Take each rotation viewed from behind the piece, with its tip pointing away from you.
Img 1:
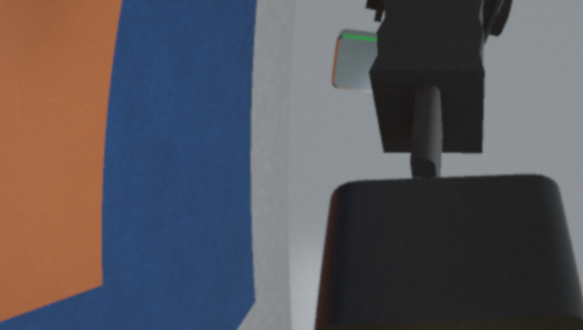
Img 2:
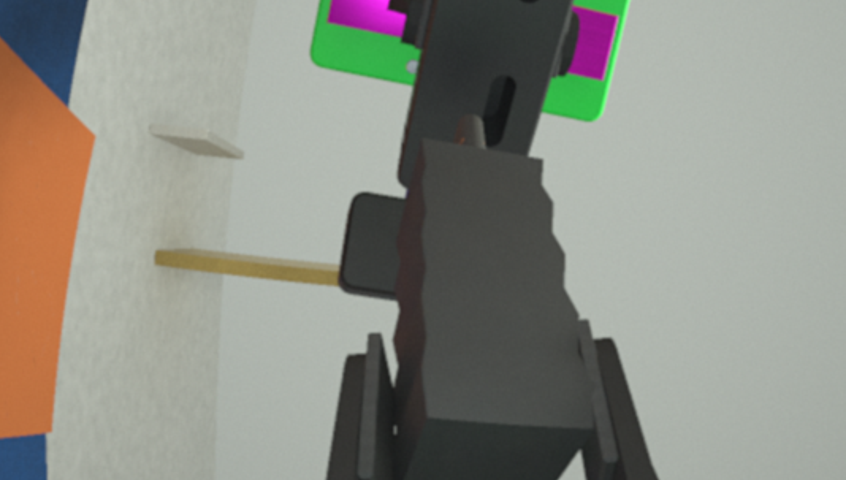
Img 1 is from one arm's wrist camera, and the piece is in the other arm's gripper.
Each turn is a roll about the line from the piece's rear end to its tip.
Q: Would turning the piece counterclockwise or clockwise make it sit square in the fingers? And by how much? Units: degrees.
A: counterclockwise, 16.6°

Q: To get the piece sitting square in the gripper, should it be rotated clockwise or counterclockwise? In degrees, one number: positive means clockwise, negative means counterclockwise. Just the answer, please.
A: -16.6
